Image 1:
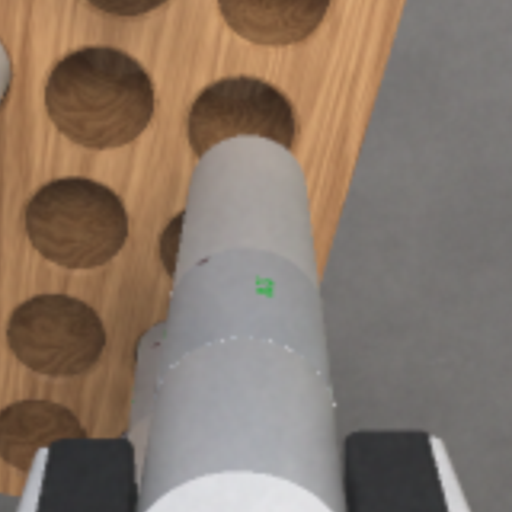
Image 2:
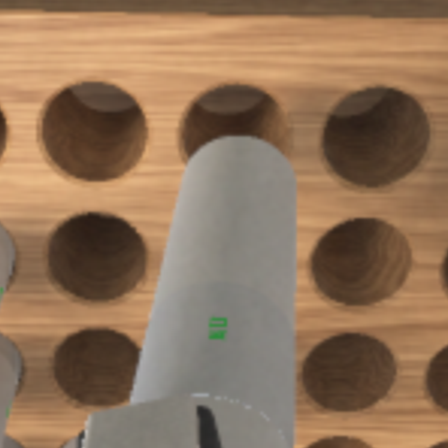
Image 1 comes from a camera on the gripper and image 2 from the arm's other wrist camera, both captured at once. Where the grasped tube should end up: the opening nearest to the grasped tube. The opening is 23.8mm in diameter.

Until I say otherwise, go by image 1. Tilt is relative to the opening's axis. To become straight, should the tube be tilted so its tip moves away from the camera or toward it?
It should be tilted so its tip moves toward the camera.
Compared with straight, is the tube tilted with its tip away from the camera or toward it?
It's tilted with its tip away from the camera.
